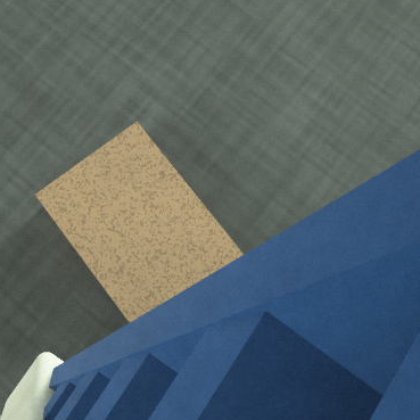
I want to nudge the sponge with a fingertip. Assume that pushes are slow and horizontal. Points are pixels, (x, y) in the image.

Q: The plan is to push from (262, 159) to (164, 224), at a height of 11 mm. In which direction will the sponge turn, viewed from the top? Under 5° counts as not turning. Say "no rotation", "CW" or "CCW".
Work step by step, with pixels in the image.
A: In the image, it goes mostly left.
The center of mass is at (144, 238).
The push's line passes through the center of mass.
Pushing left, through the center of mass, slides it with almost no turn.
Answer: no rotation
